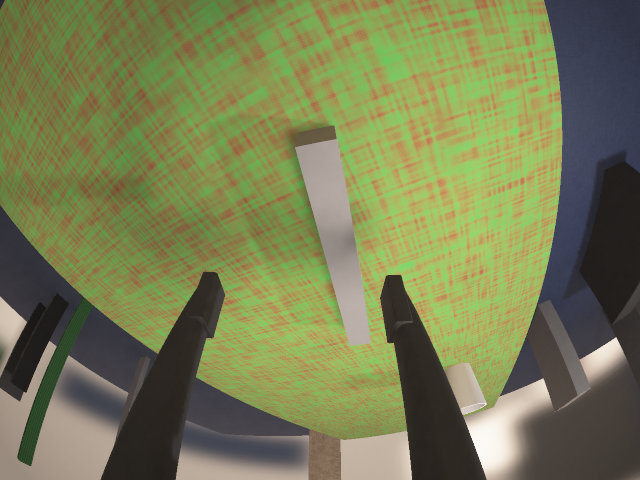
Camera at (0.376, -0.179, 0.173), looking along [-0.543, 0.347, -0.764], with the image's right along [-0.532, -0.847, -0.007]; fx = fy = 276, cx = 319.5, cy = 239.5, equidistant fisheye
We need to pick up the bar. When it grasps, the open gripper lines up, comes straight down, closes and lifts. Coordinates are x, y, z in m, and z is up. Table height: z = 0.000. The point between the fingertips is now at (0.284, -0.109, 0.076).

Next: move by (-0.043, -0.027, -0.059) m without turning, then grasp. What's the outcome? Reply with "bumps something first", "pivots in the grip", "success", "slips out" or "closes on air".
success

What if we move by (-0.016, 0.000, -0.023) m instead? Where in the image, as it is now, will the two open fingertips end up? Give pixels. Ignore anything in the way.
(247, 270) and (386, 272)

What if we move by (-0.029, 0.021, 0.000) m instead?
(233, 319) and (370, 322)

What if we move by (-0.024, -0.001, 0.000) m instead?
(250, 306) and (397, 307)

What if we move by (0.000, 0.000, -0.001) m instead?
(222, 282) and (382, 285)

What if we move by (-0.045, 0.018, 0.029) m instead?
(246, 368) and (389, 369)

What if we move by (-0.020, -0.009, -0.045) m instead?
(266, 247) and (394, 248)

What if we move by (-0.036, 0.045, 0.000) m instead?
(217, 331) and (343, 337)

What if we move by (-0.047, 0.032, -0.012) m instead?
(242, 321) and (364, 324)
